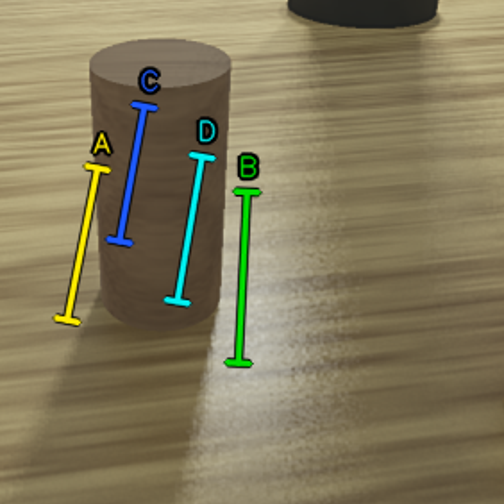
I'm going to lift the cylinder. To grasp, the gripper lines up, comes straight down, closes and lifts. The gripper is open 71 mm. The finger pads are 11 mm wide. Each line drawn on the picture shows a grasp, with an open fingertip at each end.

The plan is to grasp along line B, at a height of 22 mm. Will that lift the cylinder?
No.
